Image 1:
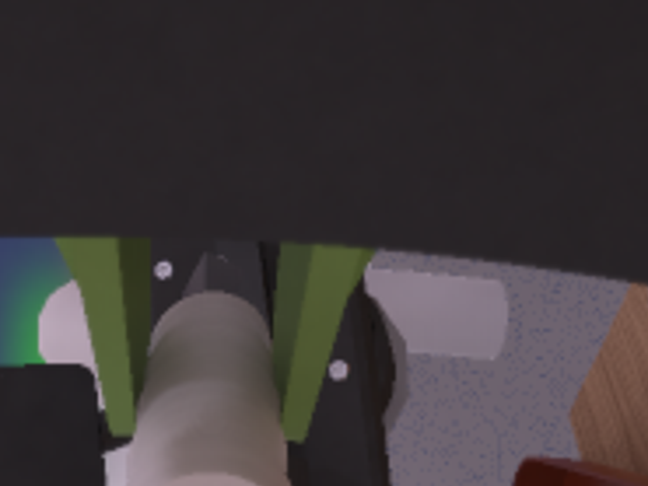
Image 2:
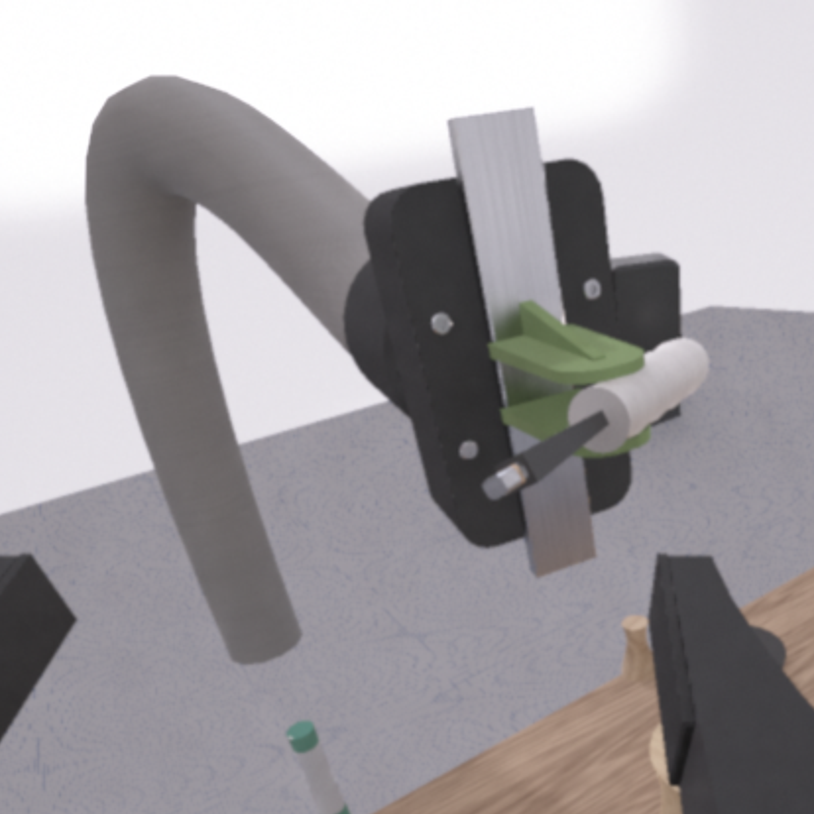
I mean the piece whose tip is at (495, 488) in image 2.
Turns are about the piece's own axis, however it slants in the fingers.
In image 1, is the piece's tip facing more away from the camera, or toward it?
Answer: away
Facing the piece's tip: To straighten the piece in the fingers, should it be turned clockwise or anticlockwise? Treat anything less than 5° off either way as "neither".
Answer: clockwise
